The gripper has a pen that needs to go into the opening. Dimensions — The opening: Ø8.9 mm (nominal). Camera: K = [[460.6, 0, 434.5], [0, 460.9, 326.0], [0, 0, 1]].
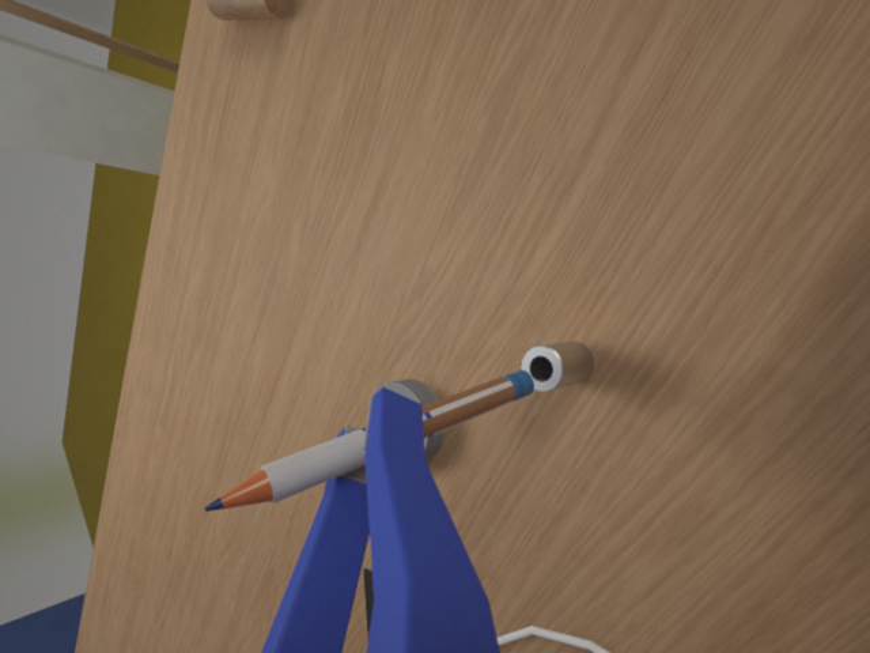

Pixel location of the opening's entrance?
x=541, y=368
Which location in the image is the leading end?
x=526, y=381
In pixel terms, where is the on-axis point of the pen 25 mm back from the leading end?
x=465, y=405
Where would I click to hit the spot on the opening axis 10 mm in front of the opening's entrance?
x=525, y=372
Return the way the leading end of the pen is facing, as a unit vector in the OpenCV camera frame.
[0.79, -0.20, 0.58]
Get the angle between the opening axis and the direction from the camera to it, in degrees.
29.0
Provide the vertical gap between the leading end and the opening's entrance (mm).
13.8
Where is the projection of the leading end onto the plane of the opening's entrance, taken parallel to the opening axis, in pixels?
x=547, y=376
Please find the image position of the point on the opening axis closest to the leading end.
x=519, y=373
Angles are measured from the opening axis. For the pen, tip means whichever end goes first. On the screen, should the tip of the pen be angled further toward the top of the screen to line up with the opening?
No
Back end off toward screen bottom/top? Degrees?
Toward screen bottom, 6.3°
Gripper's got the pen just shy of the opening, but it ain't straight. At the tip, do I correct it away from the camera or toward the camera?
Away
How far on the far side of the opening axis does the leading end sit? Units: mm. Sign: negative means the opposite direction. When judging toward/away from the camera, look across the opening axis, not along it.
-1.5
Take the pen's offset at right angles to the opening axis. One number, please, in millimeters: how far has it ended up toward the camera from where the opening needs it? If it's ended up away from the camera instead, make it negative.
+1.5 mm
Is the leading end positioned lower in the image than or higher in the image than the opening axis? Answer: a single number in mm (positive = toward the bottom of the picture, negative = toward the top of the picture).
+3.0
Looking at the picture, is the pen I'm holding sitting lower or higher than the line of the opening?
lower
